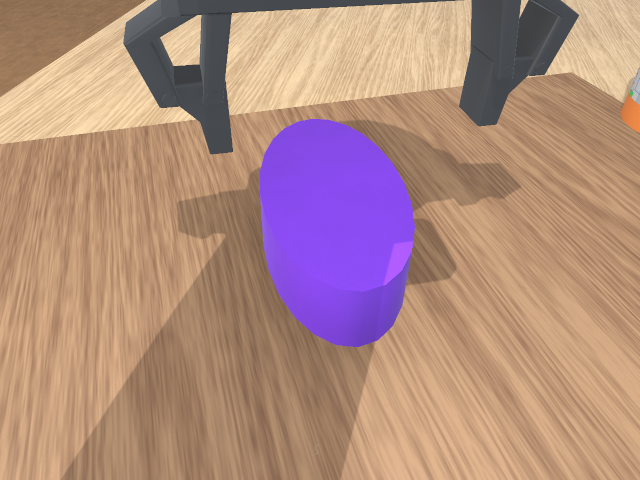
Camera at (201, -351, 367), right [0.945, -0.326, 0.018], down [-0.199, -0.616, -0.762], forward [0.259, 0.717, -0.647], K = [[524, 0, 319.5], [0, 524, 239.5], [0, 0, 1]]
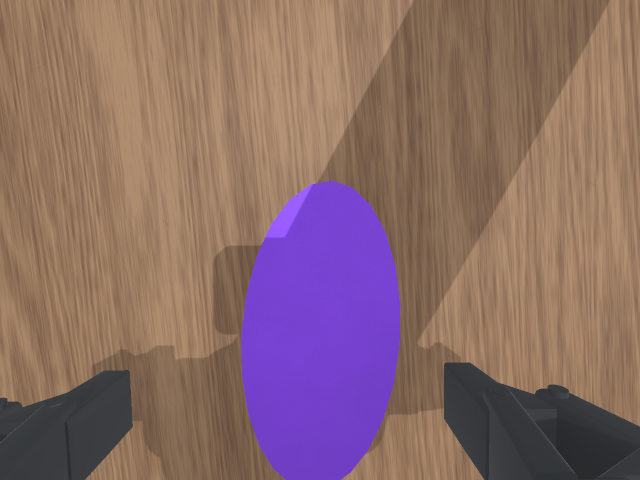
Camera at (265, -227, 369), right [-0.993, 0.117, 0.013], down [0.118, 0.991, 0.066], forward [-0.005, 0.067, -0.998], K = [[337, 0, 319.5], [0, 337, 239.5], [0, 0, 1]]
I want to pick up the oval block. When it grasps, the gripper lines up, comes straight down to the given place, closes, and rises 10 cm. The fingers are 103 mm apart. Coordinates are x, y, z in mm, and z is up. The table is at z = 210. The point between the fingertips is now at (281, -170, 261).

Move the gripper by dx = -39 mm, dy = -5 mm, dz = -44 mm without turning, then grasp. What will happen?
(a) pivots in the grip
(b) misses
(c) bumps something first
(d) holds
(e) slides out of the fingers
c
